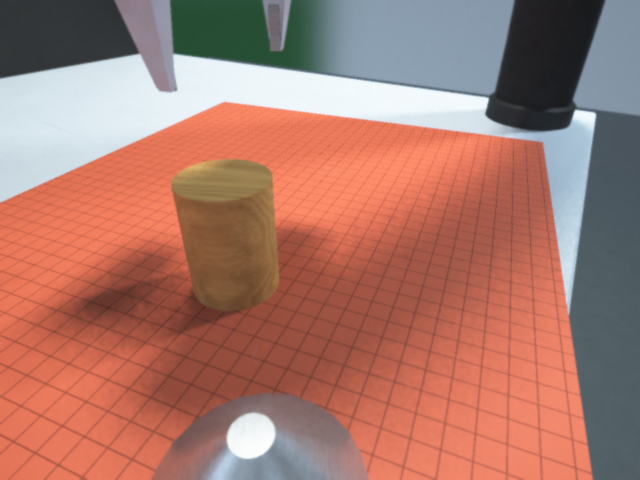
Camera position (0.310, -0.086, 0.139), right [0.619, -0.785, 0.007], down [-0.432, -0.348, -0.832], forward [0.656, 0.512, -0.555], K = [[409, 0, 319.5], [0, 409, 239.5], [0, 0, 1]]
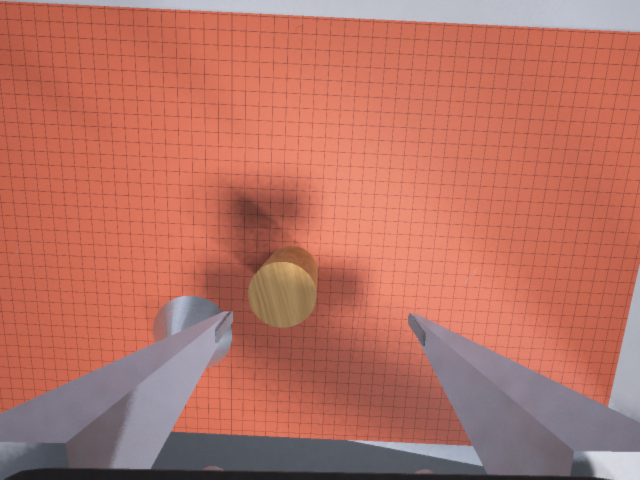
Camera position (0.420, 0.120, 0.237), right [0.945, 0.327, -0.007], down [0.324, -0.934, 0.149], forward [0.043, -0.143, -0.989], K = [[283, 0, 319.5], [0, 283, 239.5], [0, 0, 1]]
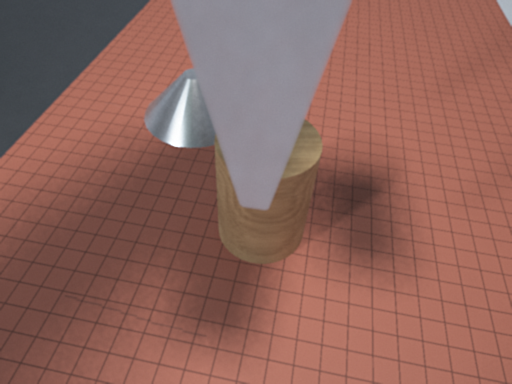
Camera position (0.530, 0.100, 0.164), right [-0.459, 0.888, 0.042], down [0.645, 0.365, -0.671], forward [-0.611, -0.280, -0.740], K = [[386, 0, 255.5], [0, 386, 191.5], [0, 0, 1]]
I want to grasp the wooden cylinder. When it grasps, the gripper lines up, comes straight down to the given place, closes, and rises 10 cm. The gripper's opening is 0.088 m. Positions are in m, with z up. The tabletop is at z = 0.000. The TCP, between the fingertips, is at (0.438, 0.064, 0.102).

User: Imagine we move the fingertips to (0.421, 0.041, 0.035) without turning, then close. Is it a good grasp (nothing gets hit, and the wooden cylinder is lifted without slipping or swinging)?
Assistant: Yes
